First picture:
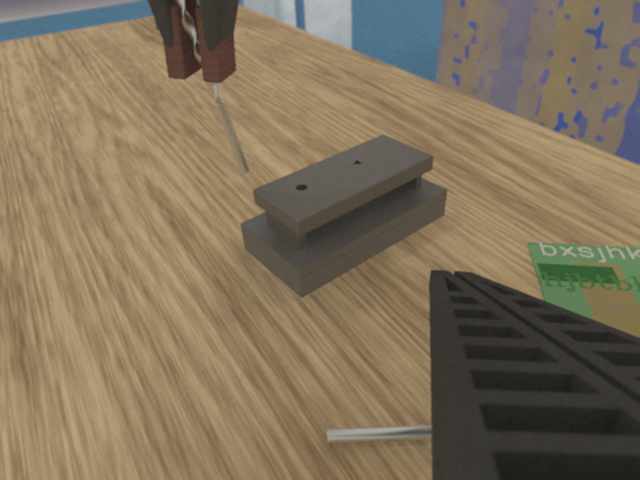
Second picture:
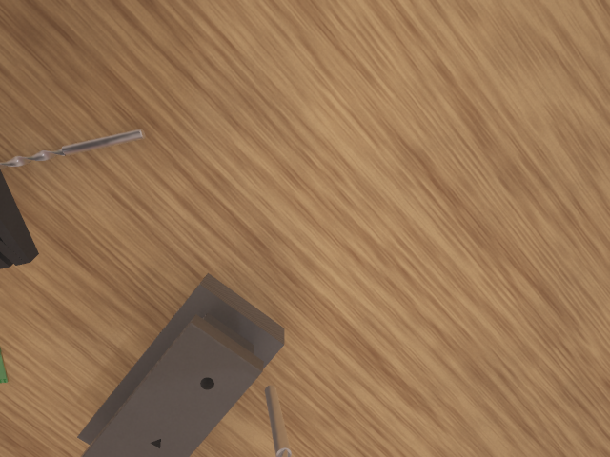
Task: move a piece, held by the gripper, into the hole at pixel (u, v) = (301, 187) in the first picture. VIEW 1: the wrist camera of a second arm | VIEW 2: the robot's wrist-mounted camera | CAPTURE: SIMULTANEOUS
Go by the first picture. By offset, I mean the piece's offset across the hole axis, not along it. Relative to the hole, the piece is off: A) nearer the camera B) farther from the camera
B
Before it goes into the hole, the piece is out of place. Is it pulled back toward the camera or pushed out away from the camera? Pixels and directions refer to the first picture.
Pushed out
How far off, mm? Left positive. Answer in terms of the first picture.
20.0 mm
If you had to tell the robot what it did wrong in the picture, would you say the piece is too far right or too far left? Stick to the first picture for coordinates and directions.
I'd say it's too far left.
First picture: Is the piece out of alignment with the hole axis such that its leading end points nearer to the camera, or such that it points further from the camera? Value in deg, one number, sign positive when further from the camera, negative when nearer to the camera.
3
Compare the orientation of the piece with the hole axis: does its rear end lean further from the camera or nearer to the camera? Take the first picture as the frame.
nearer
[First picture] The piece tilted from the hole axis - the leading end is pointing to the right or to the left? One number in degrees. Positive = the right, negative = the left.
11
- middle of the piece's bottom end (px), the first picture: (245, 171)
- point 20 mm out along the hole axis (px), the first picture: (297, 137)
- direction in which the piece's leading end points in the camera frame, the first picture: [0.22, 0.73, 0.64]
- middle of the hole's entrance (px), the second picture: (207, 383)
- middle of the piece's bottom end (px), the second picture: (270, 390)
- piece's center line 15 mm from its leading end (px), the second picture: (276, 420)
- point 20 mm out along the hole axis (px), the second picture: (190, 431)
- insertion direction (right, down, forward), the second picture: [-0.06, -0.18, 0.98]
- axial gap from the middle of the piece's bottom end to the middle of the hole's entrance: 6.0 mm
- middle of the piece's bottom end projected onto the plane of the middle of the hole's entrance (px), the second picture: (271, 377)
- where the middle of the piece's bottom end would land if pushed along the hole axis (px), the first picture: (247, 185)
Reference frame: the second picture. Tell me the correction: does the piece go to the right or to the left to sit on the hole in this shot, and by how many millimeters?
To the left, 19.9 millimeters
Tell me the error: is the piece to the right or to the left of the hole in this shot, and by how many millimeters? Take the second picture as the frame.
To the right, 19.9 millimeters
